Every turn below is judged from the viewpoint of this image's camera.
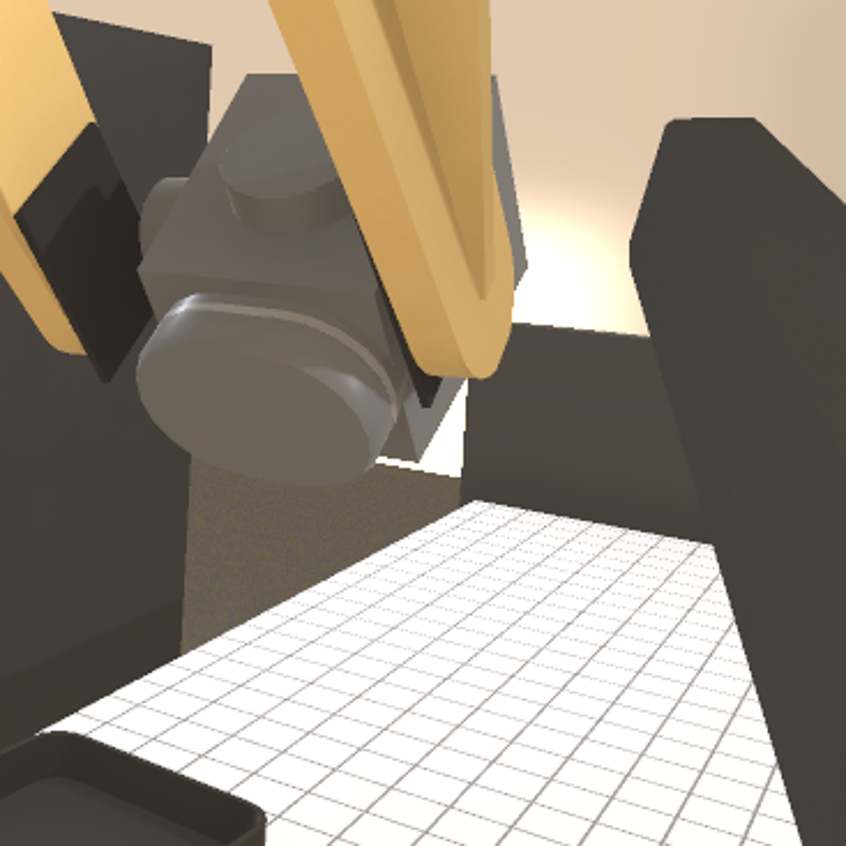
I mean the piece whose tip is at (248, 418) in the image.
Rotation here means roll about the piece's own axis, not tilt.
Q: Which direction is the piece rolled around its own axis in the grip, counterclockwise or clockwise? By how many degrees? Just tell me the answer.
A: 4.5° clockwise

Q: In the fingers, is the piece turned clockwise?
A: Yes
